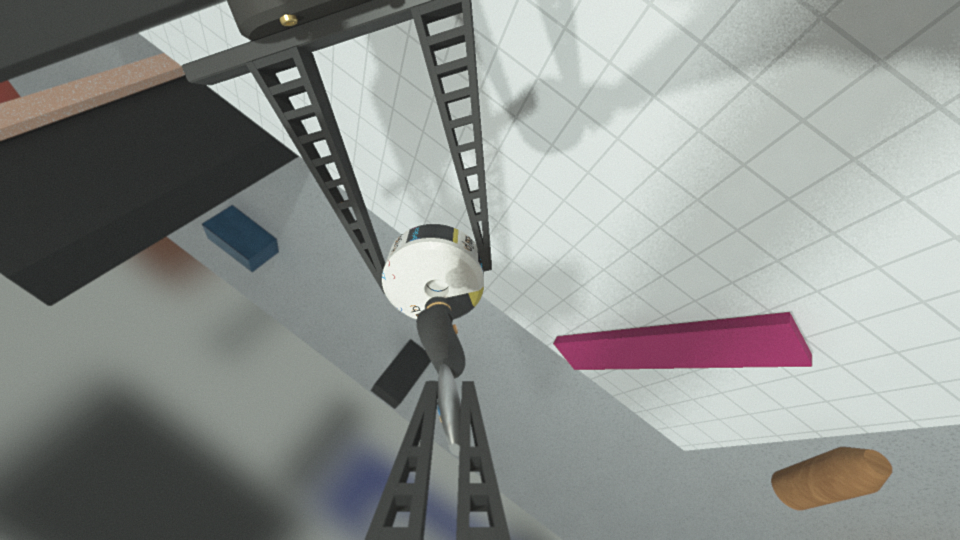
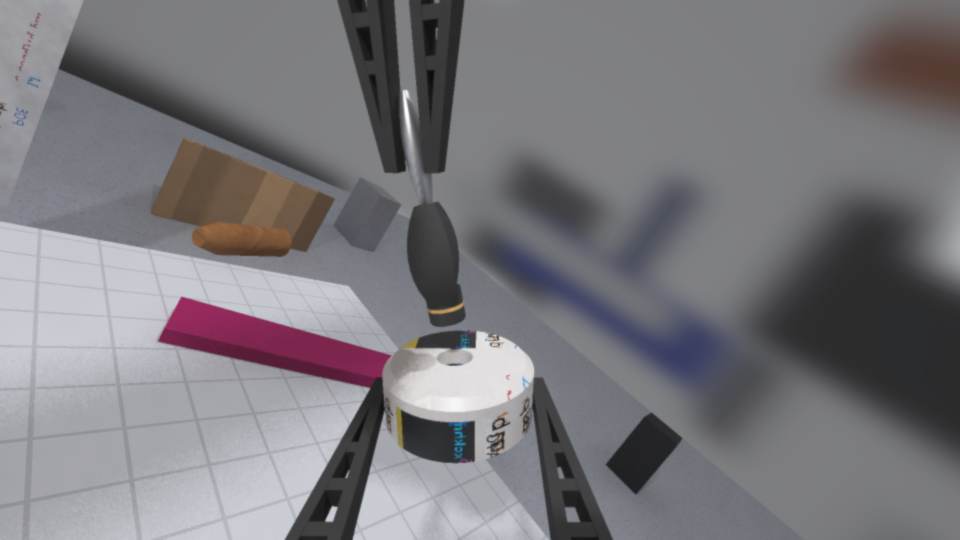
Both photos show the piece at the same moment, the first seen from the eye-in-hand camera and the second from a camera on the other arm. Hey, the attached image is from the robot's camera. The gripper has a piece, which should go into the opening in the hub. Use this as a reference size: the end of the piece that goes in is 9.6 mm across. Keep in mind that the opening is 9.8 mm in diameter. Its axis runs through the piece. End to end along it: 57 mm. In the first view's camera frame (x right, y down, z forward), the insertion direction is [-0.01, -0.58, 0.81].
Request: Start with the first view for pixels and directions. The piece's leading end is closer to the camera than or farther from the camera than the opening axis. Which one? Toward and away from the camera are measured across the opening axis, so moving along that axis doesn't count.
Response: closer
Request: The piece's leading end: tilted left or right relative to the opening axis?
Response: left
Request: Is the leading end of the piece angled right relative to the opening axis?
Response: no
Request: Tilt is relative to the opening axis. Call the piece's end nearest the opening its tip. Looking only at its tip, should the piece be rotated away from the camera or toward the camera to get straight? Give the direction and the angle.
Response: Toward the camera, 2°
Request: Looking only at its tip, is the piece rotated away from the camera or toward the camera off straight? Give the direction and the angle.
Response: Away from the camera, 2°
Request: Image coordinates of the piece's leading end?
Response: (437, 305)
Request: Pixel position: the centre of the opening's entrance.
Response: (436, 289)
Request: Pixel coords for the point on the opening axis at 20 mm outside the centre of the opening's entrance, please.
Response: (432, 324)
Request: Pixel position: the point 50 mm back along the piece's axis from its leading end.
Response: (452, 426)
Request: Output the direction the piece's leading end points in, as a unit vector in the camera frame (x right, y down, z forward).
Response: [-0.17, -0.57, 0.81]
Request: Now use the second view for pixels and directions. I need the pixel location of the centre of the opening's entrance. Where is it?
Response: (454, 356)
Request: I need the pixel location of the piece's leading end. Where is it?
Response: (448, 320)
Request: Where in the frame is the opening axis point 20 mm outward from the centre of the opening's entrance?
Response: (453, 287)
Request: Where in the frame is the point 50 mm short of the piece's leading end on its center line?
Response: (411, 123)
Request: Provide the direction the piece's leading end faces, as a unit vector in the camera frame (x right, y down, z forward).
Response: [0.16, 0.96, 0.22]
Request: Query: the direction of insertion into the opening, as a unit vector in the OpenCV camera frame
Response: [0.00, 0.97, 0.26]
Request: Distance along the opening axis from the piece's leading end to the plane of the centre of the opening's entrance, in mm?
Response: 11.2 mm
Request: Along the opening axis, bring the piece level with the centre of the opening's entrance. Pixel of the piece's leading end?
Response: (449, 358)
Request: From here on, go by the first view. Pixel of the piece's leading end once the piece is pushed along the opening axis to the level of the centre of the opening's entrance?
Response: (439, 287)
